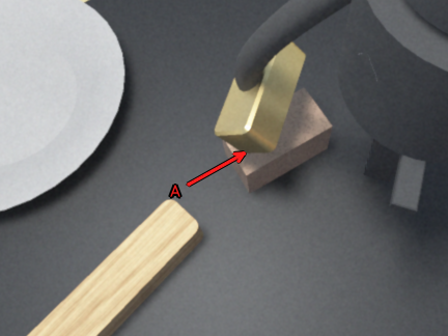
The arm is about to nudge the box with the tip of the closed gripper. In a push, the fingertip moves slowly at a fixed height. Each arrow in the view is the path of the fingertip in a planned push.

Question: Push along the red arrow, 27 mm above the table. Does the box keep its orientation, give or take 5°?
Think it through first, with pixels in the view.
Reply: The push goes from [188, 184] to [243, 153].
In the view, it goes mostly right.
The center of mass is at [276, 141]. Projected to the push's height, it's at [276, 135].
The push's line passes through the center of mass.
Pushing right, through the center of mass, slides it with almost no turn.
Answer: Yes
